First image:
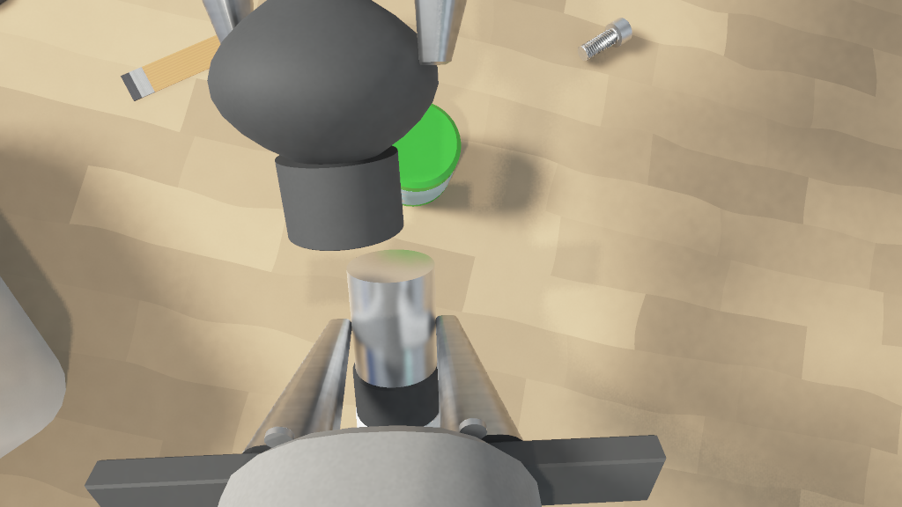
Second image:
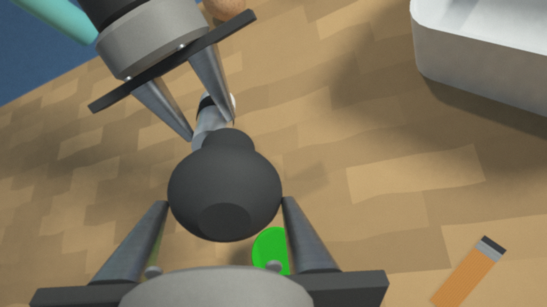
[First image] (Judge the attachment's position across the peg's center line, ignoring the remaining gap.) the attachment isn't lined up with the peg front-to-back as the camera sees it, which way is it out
back, away from the camera
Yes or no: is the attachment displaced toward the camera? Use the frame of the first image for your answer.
No
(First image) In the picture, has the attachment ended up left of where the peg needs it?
Yes
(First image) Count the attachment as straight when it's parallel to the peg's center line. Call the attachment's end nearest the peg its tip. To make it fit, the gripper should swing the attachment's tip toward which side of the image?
Left
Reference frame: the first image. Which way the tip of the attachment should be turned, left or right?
It should be turned to the left.
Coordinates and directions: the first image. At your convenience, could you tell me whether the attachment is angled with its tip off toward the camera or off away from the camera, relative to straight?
Away
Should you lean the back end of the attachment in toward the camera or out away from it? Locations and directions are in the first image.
away
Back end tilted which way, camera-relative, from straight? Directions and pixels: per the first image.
Toward the camera.
